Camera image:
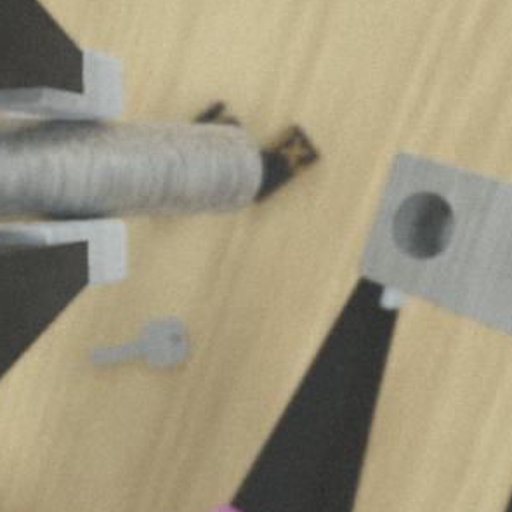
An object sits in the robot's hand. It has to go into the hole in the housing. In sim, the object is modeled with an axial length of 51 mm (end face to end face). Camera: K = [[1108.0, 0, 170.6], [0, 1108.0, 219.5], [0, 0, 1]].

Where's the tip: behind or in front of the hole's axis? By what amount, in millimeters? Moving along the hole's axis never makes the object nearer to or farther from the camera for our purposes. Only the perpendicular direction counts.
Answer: In front, 2.8 mm
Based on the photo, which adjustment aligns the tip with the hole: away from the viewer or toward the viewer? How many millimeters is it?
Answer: Away, 2.8 mm
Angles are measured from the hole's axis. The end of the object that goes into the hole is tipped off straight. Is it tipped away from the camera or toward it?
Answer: toward
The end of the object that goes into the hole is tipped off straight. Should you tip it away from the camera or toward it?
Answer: away
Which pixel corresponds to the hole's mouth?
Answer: (422, 225)
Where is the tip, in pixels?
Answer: (228, 169)
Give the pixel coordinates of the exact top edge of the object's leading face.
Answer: (234, 125)
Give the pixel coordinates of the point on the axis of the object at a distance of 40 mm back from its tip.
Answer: (8, 170)
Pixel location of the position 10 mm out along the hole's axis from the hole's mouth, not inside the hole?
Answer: (397, 219)
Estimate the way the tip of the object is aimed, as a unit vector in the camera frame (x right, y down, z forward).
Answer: [0.72, -0.04, 0.70]
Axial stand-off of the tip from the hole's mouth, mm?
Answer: 66.2 mm
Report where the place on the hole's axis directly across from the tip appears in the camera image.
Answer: (212, 171)
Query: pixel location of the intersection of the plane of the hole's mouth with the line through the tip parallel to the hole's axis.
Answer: (436, 224)
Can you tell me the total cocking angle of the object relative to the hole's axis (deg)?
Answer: 11°
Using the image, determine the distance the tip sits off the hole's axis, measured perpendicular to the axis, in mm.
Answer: 2.9 mm
